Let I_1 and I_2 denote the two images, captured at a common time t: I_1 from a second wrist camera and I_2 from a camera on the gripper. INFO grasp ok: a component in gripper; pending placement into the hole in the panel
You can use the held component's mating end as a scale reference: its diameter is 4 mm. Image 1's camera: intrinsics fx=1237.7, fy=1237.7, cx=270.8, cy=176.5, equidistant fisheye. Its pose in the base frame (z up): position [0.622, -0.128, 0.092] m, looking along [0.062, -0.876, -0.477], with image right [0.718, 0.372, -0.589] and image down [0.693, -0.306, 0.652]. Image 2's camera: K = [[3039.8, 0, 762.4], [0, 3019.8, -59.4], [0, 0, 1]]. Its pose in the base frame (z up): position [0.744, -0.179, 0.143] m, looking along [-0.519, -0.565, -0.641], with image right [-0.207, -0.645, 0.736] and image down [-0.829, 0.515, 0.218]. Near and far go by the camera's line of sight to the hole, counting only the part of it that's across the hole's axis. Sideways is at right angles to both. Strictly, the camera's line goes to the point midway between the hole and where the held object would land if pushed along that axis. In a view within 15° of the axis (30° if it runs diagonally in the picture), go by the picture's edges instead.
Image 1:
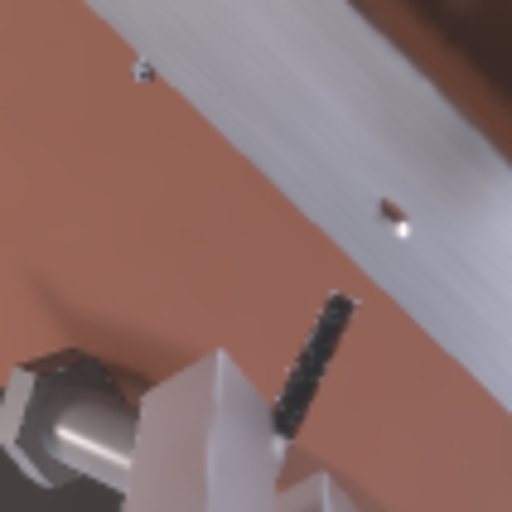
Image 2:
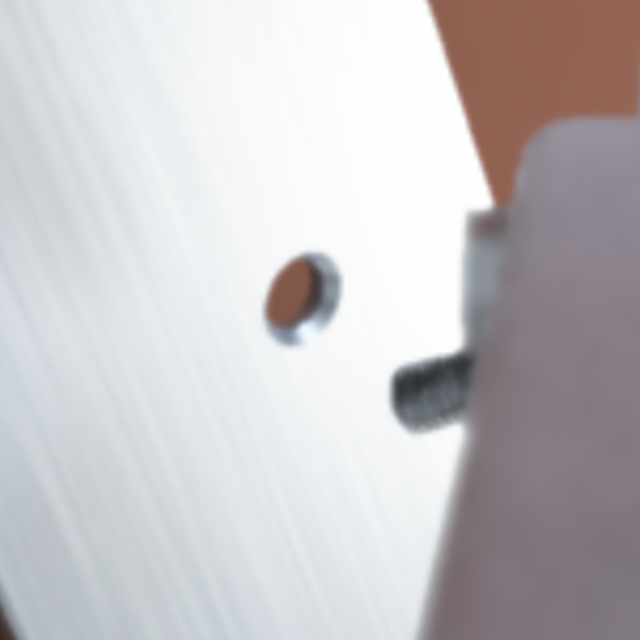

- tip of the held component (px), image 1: [344, 295]
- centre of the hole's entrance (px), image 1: [390, 216]
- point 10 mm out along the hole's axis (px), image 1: [341, 276]
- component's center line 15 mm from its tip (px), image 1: [284, 420]
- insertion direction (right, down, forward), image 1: [0.59, -0.65, 0.48]
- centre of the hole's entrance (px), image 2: [303, 299]
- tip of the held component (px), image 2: [410, 399]
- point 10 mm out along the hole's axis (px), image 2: [422, 353]
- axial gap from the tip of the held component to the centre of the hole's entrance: 13.3 mm
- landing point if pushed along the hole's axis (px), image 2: [250, 324]
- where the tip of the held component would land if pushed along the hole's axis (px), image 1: [411, 213]
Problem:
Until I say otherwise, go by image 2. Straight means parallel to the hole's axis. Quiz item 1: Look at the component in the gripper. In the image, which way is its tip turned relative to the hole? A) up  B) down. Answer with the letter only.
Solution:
B
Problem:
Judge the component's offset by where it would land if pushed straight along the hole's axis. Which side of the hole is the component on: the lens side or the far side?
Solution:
the lens side
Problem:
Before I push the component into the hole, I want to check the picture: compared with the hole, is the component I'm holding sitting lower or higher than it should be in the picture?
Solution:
lower
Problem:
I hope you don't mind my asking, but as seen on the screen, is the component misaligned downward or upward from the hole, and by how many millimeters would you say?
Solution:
Downward, 2.5 mm
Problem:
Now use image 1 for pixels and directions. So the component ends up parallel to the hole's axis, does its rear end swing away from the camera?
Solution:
no
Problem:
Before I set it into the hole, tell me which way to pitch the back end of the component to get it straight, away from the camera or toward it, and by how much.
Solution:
Toward the camera by 28.3°
